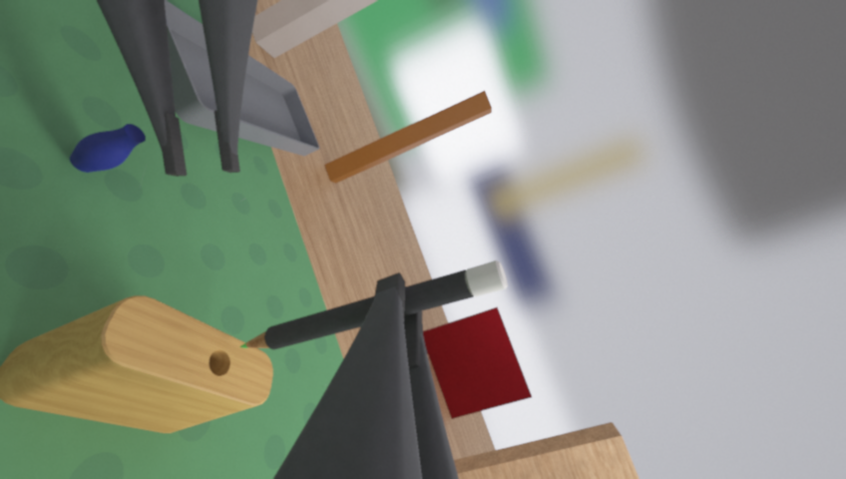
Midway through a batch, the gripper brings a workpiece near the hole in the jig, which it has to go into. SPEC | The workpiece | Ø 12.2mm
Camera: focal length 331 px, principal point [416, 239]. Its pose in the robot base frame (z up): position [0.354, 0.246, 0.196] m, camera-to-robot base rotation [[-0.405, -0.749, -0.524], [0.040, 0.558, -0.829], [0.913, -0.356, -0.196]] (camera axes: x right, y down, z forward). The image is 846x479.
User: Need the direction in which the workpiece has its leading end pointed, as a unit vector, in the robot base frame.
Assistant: [-0.03, -0.13, -0.99]
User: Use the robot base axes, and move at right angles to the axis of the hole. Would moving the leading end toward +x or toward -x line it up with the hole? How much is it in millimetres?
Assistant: +x, 4.2 mm
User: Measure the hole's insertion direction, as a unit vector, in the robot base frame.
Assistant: [0.00, 0.00, -1.00]
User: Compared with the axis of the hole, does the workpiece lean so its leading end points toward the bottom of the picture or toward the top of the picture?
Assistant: up
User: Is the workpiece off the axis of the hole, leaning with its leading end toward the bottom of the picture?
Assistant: no
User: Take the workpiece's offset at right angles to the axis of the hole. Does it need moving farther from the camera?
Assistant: No.
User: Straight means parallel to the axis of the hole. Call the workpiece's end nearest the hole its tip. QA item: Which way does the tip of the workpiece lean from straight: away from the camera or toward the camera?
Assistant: The tip leans 7° away from the camera.
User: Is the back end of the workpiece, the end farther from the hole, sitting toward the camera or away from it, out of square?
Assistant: Toward the camera
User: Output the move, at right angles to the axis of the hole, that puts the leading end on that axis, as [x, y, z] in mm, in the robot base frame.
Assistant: [4.2, 11.3, 0.0]
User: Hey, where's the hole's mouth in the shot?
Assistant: [219, 362]
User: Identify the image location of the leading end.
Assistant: [241, 346]
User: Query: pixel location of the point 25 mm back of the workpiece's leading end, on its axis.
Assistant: [276, 336]
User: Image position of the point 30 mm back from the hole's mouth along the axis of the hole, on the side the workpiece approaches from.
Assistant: [268, 345]
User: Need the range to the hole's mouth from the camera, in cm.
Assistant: 20.6 cm
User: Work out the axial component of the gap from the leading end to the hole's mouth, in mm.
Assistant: 4.1 mm
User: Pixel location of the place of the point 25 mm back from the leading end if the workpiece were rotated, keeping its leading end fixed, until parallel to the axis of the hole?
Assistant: [279, 332]
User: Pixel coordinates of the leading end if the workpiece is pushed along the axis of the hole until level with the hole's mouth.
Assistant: [234, 349]
